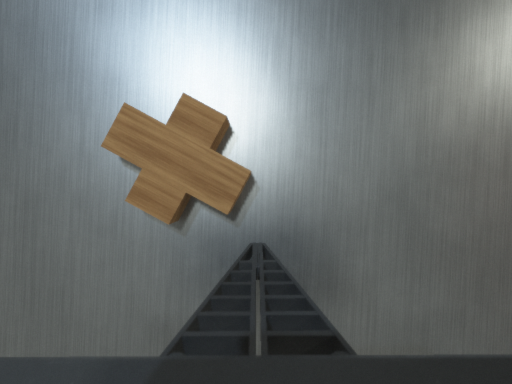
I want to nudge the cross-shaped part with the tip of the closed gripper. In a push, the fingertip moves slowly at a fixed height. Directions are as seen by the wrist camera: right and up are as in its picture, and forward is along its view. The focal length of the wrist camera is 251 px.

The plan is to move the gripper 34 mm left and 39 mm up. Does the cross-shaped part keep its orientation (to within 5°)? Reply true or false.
true
